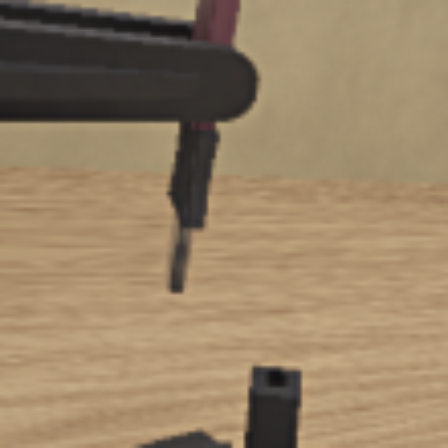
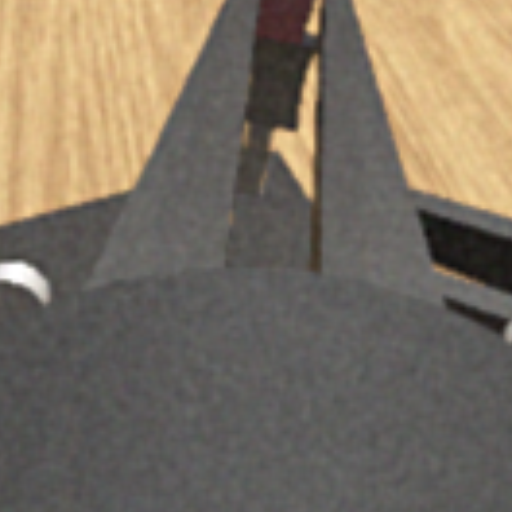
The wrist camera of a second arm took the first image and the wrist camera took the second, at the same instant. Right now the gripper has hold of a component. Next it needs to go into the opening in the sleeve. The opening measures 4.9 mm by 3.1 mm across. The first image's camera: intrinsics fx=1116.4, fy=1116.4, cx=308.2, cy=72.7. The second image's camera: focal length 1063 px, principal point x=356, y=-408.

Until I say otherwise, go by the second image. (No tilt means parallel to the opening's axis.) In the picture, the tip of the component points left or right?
left
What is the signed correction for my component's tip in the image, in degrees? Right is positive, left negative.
12°
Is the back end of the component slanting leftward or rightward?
It slants rightward.
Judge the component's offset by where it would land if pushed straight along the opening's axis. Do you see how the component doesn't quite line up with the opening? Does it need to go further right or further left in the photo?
It needs to go further right.
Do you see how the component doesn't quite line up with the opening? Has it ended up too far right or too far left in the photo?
It's ended up too far left.
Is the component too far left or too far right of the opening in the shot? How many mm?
Left, 17.8 mm
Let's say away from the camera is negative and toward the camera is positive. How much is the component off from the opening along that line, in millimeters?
+8.5 mm
